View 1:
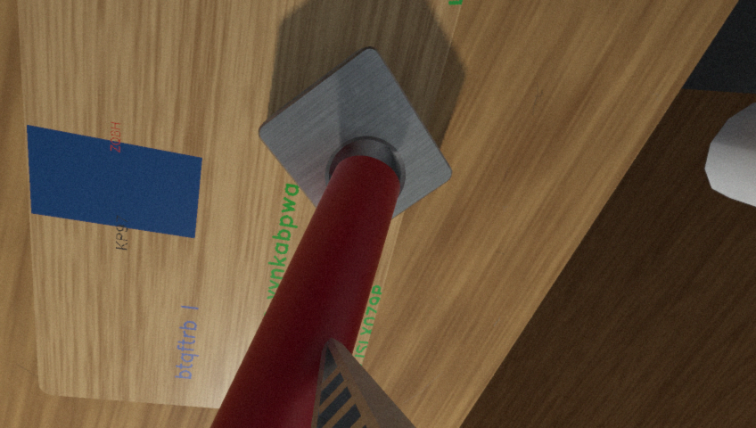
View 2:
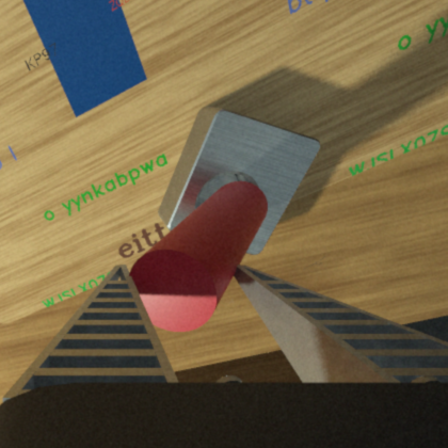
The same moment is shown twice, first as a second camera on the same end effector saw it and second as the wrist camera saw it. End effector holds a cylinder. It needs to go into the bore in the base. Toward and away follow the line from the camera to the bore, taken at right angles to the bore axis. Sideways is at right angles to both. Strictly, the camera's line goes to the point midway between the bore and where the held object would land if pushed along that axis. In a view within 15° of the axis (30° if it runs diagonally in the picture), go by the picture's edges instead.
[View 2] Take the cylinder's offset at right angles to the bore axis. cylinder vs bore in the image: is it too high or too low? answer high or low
high

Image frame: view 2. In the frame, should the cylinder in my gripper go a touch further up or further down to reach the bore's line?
down

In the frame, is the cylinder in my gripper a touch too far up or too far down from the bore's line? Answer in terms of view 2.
up

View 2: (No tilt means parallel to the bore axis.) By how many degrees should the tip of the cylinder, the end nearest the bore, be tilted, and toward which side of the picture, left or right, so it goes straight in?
33° to the left
